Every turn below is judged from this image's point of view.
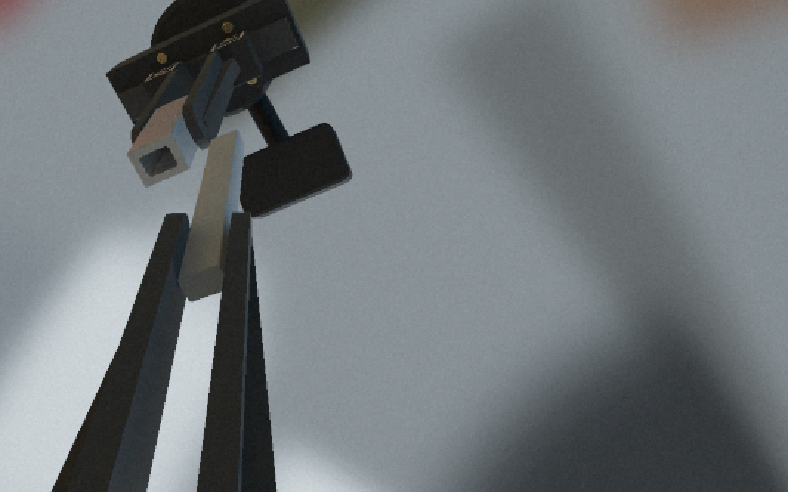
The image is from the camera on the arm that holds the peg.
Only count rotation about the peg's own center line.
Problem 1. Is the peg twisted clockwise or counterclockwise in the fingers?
Counterclockwise
